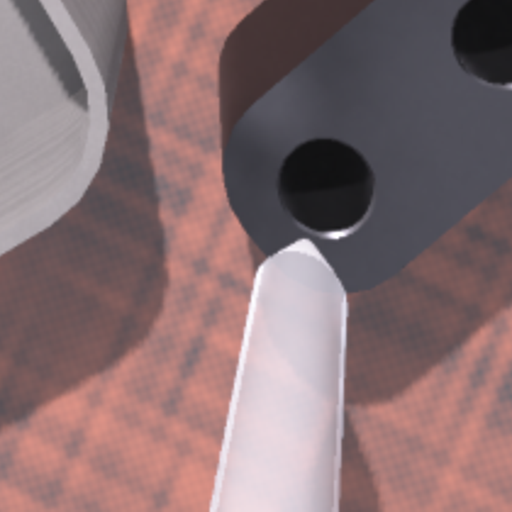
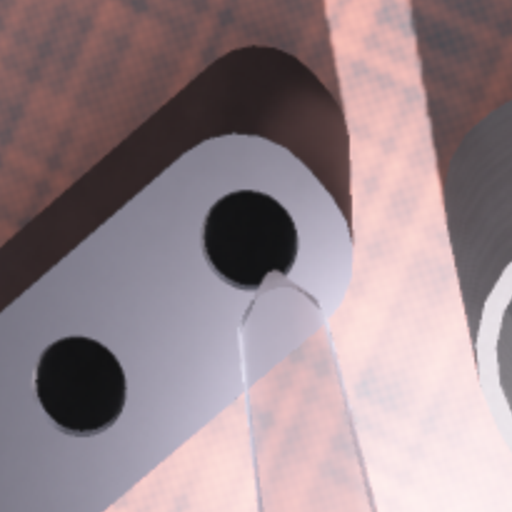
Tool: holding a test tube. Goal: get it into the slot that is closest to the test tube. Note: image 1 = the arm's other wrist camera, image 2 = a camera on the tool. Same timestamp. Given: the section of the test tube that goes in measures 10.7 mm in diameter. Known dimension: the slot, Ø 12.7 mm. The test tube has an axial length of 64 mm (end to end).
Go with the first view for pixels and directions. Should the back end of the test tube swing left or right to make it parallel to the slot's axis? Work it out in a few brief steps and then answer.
Tip at (305, 250)
30 mm back along its center line: (283, 435)
If it were straight, that would be at (341, 446)
The difference has a component of 55.1 px left
At about 10.6 px/mm, that's 55.1 / 10.6 = 5.2 mm
Its back end leans asin(5.2 / 30) = 10° that way, so its tip points right
Final answer: right
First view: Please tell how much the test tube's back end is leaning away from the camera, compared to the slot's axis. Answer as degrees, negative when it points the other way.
-2
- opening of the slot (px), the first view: (326, 187)
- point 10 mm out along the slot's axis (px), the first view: (337, 230)
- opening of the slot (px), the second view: (249, 240)
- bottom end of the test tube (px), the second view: (274, 282)
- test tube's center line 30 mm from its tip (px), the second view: (311, 484)
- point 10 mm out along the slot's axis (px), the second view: (242, 286)
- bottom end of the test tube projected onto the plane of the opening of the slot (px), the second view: (279, 229)
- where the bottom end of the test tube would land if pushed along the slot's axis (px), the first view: (295, 198)
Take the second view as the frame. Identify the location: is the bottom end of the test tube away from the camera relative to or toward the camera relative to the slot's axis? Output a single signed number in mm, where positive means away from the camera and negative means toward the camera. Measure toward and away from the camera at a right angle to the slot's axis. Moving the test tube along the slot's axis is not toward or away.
-2.3
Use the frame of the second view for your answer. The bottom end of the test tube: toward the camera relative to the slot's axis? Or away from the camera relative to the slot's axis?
toward
